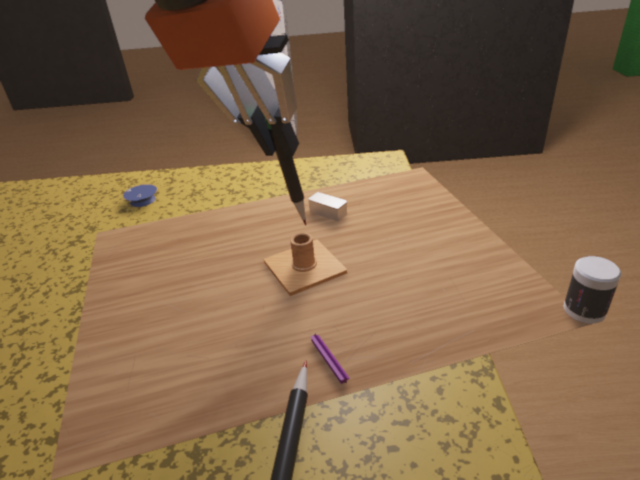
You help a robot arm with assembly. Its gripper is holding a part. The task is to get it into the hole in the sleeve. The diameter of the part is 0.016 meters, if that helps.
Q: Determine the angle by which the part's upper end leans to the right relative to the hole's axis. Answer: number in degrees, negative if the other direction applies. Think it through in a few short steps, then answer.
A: Lower end at [305, 225]
50 mm back along its center line: [294, 189]
If it were straight, that would be at [301, 187]
The difference has a component of 7.2 px to the left
At about 0.91 px/mm, that's 7.2 / 0.91 = 7.9 mm
Its upper end leans asin(7.9 / 50) = 9° that way, so its lower end points to the right
Answer: -9
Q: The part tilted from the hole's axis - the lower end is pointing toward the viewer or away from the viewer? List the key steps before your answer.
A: If it were straight, the part would be seen about 57° from end-on
It's seen about 55° from end-on
Its upper end leans 57 - 55 = 2° toward the viewer, so its lower end points away from the viewer
Answer: Away
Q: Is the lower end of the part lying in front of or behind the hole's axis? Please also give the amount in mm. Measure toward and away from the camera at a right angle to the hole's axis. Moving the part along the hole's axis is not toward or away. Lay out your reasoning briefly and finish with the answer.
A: Lower end at [305, 225], hole at [301, 238]
Gap along the axis ≈ 9.5 mm
Pushed straight in, it lands at [306, 232]
Its miss has a component of 5.9 px away from the viewer
Scale that way ≈ 0.48 px/mm
Offset = 5.9 / 0.48 = 12.3 mm
Answer: 12.3 mm behind
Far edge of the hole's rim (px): [300, 234]
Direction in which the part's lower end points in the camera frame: [0.22, 0.77, 0.60]
